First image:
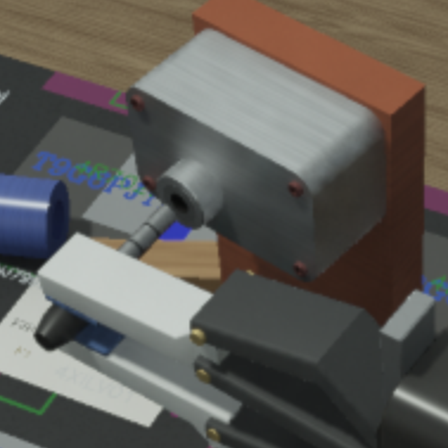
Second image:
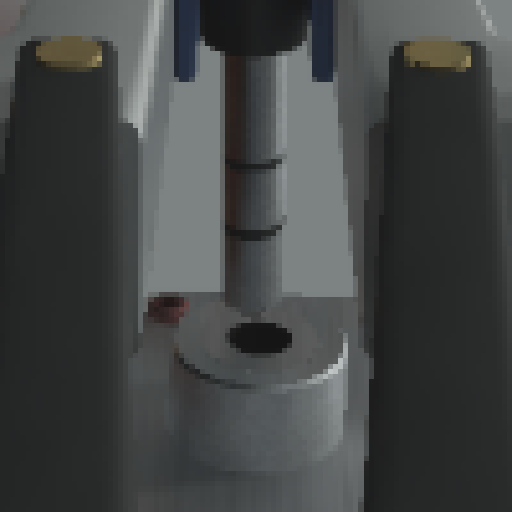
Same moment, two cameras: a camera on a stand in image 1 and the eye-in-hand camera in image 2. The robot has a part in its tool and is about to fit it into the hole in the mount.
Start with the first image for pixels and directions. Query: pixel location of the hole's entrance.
(179, 203)
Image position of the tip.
(169, 211)
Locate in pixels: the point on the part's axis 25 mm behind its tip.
(116, 266)
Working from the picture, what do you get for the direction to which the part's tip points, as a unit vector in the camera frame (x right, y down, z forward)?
[0.58, -0.70, 0.42]
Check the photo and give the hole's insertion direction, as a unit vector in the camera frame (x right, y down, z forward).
[0.65, -0.64, 0.42]
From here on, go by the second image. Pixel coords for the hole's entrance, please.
(259, 338)
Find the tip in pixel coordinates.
(251, 302)
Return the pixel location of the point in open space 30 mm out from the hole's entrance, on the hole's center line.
(274, 61)
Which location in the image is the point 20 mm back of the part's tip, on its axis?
(253, 125)
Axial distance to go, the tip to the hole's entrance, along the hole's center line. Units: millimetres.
3.6 mm
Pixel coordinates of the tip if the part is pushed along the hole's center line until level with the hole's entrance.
(250, 334)
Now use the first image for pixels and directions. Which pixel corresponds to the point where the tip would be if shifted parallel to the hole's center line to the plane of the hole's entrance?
(178, 204)
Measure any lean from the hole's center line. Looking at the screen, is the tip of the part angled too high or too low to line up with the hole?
Too high
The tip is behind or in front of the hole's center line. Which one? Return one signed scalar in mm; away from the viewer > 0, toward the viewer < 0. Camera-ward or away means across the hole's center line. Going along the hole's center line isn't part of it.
1.2
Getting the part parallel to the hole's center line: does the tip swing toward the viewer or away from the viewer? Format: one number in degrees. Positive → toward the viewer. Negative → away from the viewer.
1
